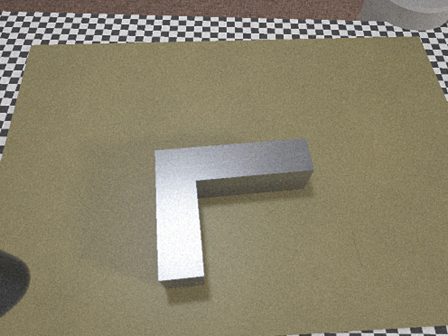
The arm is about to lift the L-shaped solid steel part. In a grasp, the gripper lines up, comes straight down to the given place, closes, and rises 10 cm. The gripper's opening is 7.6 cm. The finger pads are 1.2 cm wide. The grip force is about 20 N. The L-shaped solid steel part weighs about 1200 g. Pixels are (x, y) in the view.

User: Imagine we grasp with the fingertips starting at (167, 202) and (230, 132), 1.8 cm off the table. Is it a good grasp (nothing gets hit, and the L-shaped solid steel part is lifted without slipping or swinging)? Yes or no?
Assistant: No
